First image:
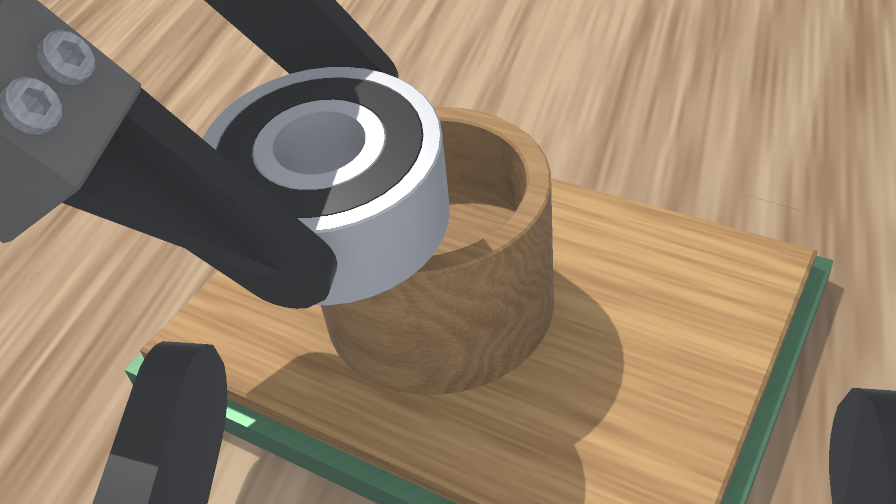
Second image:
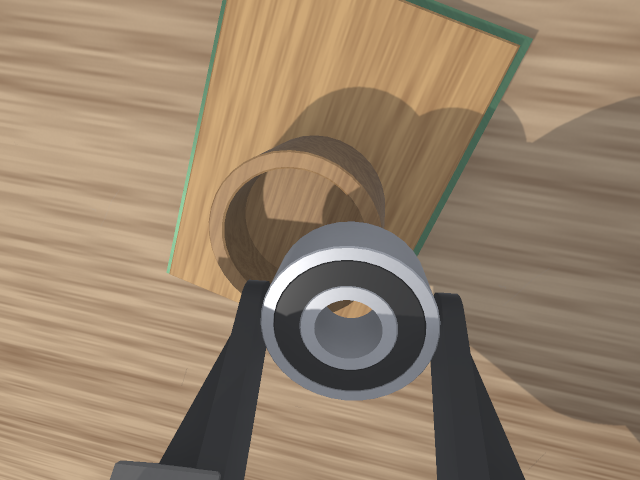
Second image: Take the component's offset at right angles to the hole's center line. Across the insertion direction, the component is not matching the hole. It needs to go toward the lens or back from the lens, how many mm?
Toward the lens, 4 mm.
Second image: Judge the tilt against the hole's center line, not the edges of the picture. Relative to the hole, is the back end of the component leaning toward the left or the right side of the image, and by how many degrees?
Toward the right side, 3.3 degrees
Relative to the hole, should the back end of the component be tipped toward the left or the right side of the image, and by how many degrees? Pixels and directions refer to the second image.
Toward the left side, 3.3 degrees
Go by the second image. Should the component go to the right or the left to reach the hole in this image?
The left
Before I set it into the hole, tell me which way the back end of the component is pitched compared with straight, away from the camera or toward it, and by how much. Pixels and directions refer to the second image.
Toward the camera by 3.3°
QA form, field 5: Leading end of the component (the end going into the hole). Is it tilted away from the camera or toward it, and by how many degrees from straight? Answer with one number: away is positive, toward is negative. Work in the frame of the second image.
3.3°
